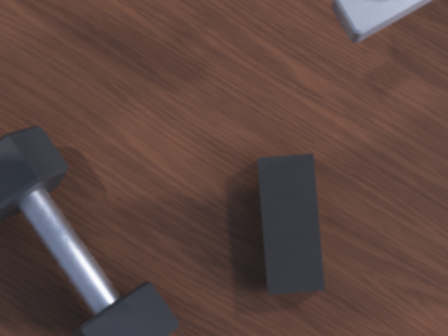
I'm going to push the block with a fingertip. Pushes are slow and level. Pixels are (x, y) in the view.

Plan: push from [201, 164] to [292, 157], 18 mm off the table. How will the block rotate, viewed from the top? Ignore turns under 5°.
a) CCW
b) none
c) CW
c
